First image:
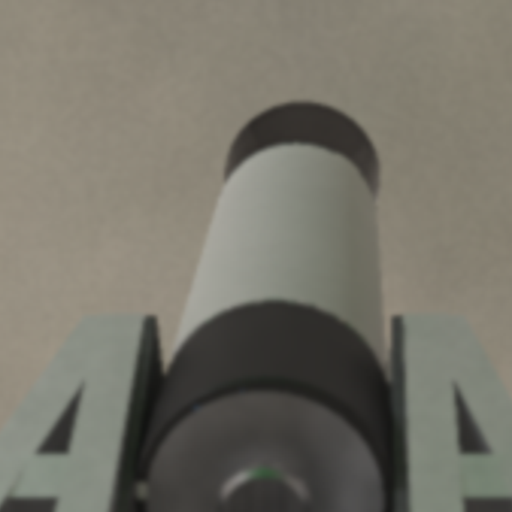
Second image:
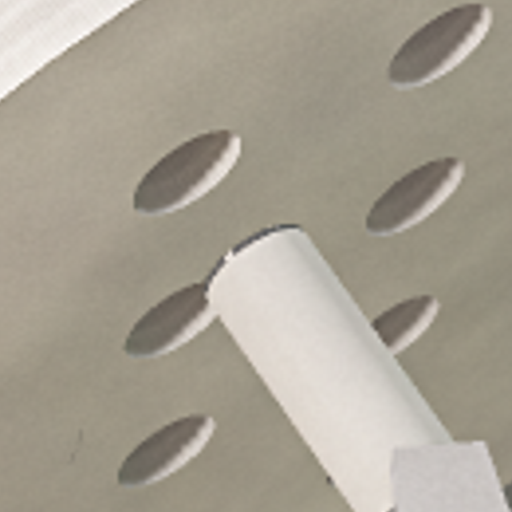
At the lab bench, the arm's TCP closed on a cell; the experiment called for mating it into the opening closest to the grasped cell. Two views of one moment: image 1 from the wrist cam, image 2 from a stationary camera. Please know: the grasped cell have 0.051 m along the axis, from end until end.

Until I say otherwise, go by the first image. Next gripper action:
It's lined up and straight, so slide it straight in.
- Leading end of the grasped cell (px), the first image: (297, 218)
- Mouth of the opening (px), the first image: (302, 177)
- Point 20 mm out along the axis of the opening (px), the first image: (294, 243)
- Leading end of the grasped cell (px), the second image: (252, 260)
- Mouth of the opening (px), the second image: (187, 173)
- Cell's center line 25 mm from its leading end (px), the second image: (364, 419)
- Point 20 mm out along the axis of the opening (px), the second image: (273, 297)
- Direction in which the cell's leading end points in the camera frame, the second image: [-0.53, -0.73, 0.44]
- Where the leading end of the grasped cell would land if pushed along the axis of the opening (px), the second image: (190, 171)
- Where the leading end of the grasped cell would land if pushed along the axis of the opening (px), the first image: (302, 173)
